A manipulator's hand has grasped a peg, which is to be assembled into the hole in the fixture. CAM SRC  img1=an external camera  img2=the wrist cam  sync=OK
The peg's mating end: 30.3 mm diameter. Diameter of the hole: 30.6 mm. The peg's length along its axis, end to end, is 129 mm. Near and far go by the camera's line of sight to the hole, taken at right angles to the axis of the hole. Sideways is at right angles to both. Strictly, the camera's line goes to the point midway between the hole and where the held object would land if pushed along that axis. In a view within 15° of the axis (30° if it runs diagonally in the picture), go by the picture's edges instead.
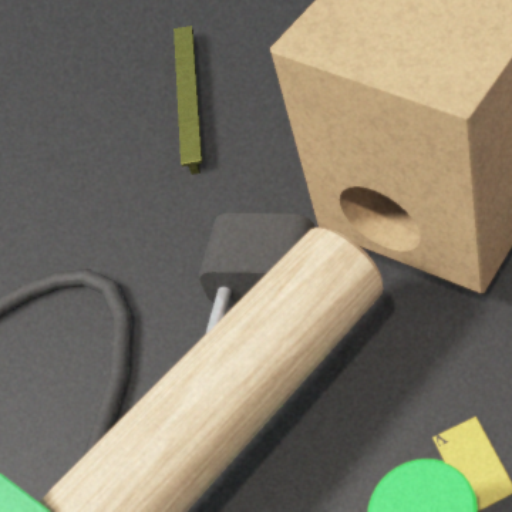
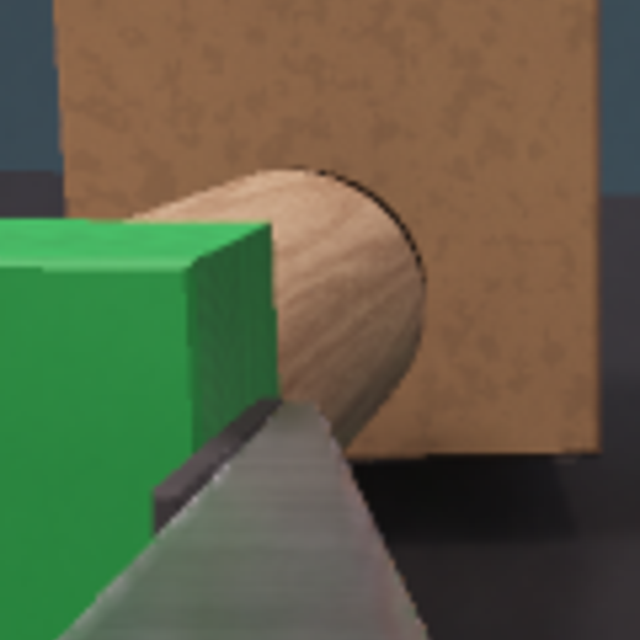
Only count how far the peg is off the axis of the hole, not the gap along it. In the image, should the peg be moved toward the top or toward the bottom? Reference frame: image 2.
Bottom
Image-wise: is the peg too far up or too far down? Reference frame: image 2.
Too far up
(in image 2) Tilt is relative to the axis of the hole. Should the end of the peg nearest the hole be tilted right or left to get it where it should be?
left
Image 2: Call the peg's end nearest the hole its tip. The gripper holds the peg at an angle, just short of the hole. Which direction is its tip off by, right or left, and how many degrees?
Right, 8.1 degrees
